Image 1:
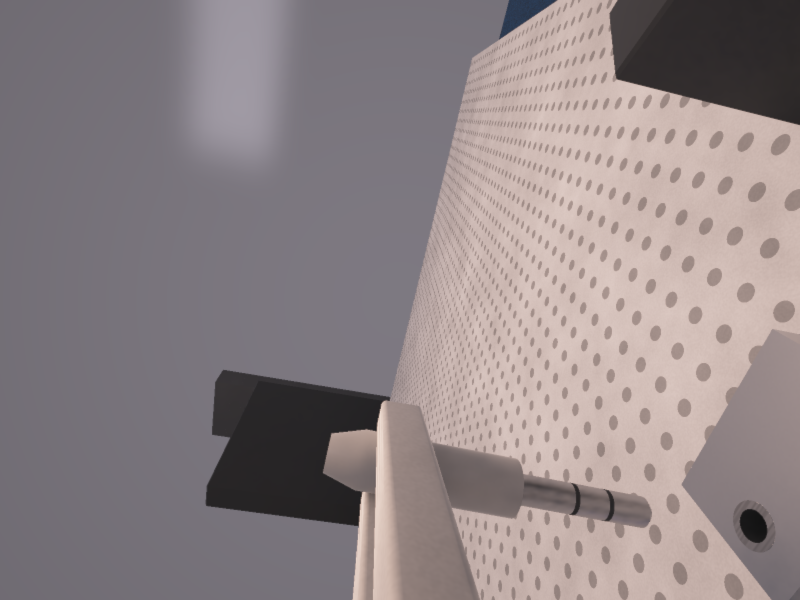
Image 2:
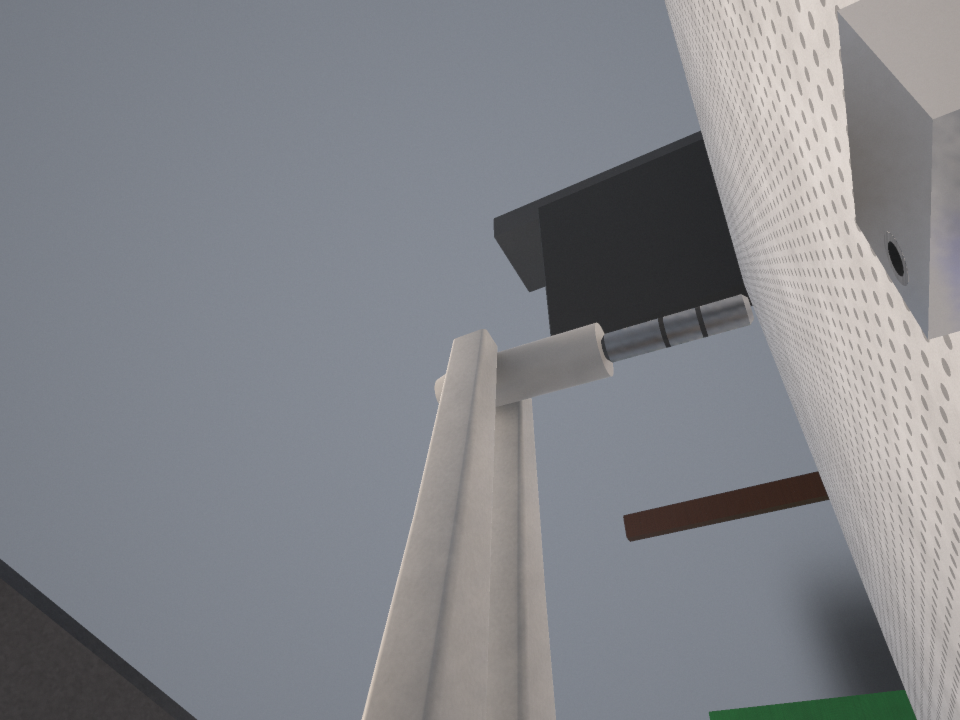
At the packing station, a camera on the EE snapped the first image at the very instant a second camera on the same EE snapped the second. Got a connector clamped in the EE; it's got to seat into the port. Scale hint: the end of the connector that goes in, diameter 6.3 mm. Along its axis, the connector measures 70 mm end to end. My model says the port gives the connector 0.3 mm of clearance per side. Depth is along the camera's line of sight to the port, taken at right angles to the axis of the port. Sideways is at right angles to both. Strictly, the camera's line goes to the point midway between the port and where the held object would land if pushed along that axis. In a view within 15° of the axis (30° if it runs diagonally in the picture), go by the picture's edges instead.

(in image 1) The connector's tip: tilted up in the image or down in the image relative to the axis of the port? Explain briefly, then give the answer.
Tip at (645, 512)
50 mm back along its center line: (420, 470)
If it were straight, that would be at (420, 480)
The difference has a component of 9.5 px up in the image
At about 5.17 px/mm, that's 9.5 / 5.17 = 1.8 mm
Its tail end leans asin(1.8 / 50) = 2° that way, so its tip points down in the image
Answer: Down

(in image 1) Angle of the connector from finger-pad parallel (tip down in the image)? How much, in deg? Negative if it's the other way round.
+1

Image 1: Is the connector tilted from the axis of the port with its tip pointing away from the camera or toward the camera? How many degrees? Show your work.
If it were straight, the connector would be seen about 54° from end-on
It's seen about 55° from end-on
Its tail end leans 55 - 54 = 1° away from the camera, so its tip points toward the camera
Answer: Toward, 1°

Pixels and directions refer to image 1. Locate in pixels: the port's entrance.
(753, 525)

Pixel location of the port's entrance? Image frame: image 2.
(895, 258)

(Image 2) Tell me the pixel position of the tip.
(750, 308)

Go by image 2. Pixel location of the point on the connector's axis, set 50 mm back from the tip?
(519, 373)

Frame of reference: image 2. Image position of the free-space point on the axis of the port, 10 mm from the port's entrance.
(836, 277)

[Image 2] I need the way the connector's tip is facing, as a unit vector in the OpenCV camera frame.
[0.89, -0.27, -0.36]

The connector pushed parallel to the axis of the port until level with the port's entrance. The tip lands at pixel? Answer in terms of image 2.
(896, 261)

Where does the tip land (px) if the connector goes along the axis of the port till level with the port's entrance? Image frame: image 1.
(752, 528)

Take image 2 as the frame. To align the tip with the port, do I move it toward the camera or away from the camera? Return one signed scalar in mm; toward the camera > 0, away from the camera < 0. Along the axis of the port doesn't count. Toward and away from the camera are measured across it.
+0.4
